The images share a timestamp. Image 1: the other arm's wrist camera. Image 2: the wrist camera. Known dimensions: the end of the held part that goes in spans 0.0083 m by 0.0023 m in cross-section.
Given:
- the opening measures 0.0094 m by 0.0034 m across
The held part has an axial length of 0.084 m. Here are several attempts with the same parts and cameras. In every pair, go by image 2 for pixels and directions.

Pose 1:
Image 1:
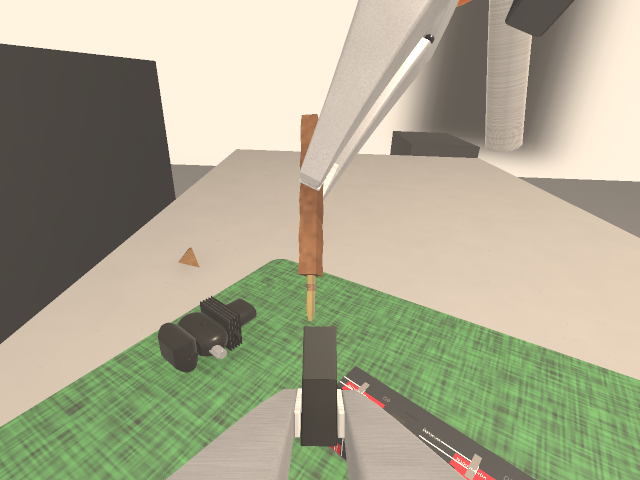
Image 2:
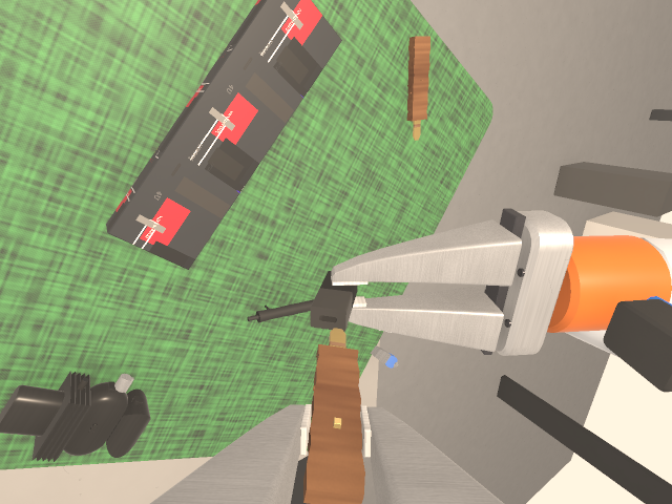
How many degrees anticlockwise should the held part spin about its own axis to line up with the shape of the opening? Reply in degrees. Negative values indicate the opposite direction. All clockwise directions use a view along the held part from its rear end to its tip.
+8.5
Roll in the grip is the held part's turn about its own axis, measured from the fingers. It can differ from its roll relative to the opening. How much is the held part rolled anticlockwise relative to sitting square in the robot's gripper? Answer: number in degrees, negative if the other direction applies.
-8.5
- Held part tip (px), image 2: [337, 329]
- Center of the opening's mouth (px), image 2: [327, 319]
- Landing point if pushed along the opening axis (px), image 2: [338, 326]

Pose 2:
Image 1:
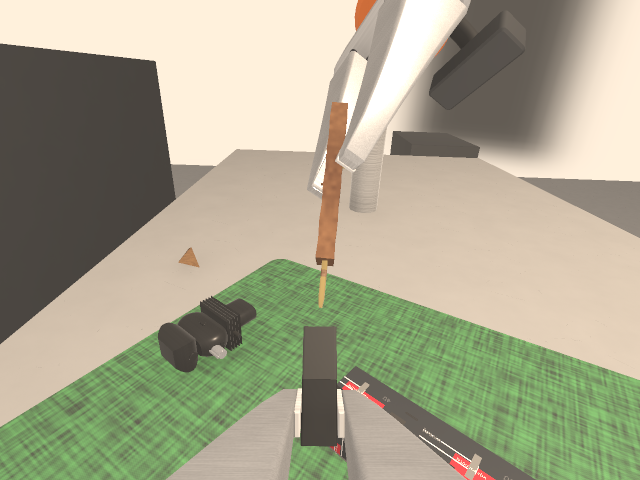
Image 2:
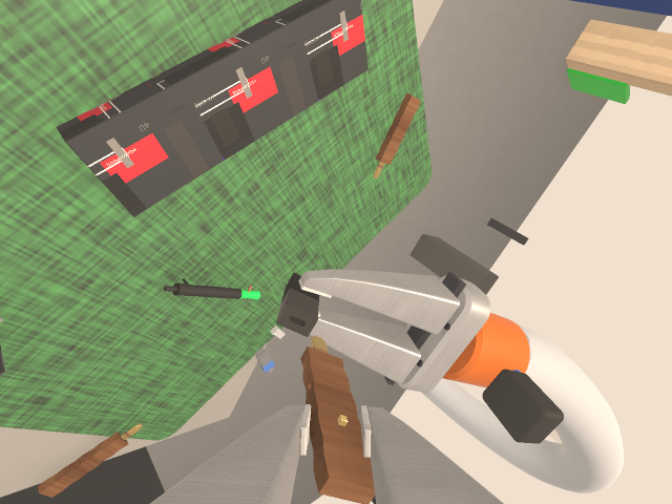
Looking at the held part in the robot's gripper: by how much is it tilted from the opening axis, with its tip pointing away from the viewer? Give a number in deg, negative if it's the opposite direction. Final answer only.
+2.3
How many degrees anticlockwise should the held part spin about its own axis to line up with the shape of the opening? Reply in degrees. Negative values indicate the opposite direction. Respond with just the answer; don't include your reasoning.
+0.8
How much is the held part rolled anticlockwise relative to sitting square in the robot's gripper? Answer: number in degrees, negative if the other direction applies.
-27.7
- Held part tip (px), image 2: [317, 337]
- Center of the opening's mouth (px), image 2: [297, 321]
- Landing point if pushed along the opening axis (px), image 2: [317, 330]

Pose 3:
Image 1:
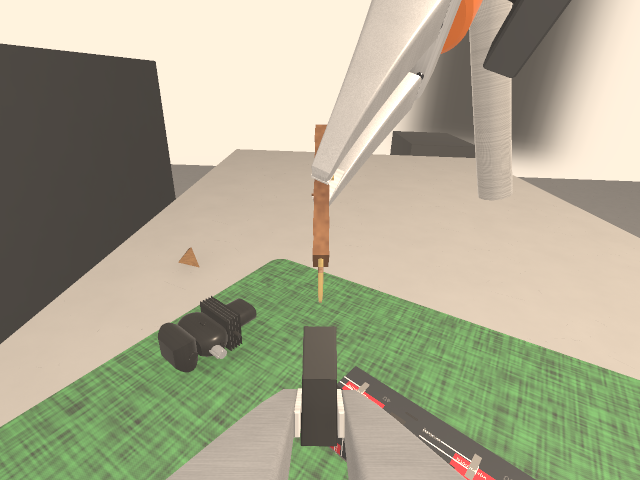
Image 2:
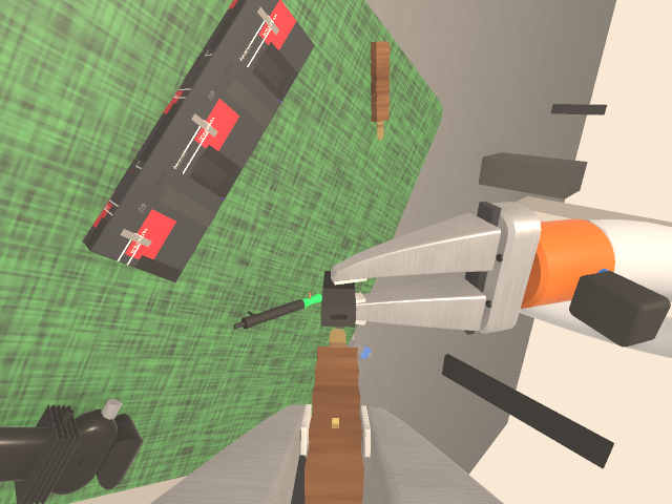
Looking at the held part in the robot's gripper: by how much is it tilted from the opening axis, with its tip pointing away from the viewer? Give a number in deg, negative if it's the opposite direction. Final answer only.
0.0
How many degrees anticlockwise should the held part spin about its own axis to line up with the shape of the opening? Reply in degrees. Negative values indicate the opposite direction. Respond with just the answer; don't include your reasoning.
0.0
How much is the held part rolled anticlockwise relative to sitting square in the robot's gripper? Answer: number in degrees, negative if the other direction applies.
0.0
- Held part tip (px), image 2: [337, 329]
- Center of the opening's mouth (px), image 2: [338, 317]
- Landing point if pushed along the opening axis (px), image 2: [338, 317]
